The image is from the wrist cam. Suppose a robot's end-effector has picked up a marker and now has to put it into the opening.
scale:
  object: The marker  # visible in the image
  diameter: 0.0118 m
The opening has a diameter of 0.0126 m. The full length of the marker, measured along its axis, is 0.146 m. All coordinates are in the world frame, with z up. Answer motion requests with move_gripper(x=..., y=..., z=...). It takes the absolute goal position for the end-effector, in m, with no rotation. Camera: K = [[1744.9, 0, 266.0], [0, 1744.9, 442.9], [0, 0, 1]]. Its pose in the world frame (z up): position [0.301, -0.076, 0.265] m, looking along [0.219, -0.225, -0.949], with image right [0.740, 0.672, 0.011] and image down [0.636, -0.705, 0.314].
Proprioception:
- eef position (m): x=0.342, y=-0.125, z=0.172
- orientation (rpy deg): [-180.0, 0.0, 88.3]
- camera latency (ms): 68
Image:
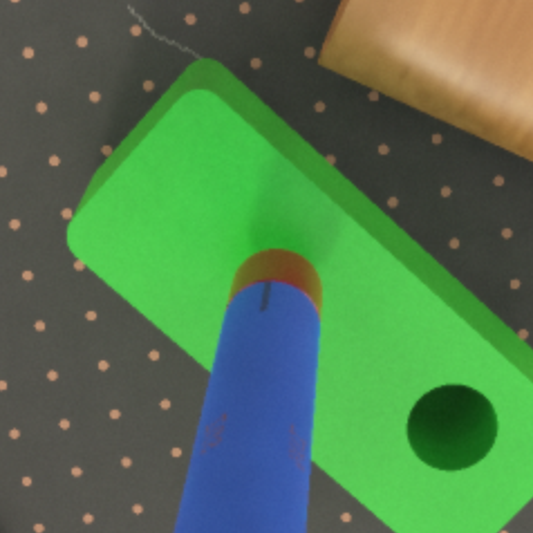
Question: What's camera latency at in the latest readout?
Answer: 68 ms
